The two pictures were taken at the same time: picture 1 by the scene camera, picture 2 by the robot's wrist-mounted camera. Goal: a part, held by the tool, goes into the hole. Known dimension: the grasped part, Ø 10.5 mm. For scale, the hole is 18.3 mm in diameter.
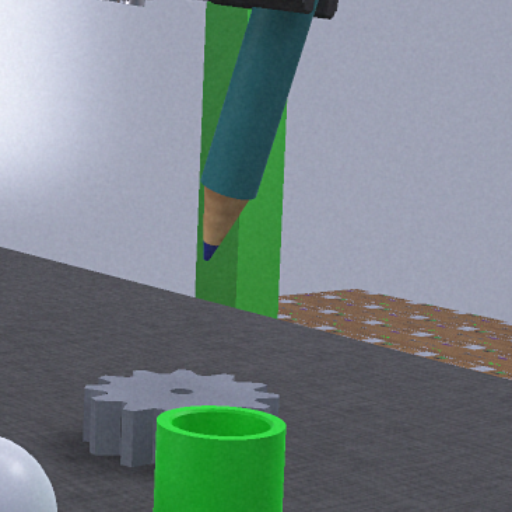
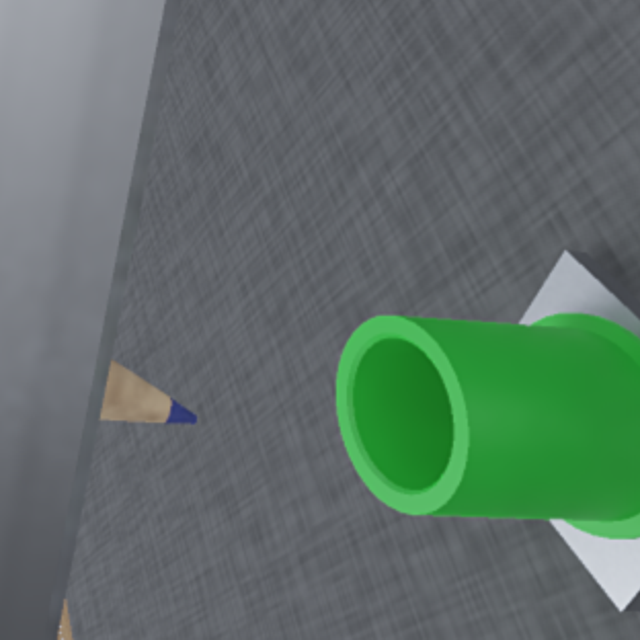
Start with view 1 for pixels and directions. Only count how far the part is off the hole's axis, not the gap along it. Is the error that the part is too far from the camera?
Yes
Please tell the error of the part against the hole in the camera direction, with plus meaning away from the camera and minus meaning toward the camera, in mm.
+1 mm
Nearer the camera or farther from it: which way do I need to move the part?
Nearer the camera.
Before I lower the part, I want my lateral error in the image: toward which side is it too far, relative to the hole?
The left.
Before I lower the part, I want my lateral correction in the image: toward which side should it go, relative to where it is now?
The right.
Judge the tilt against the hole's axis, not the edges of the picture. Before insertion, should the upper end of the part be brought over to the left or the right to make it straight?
left
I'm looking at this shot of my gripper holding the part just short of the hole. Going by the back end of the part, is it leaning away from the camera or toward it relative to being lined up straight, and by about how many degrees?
Toward the camera, 12°
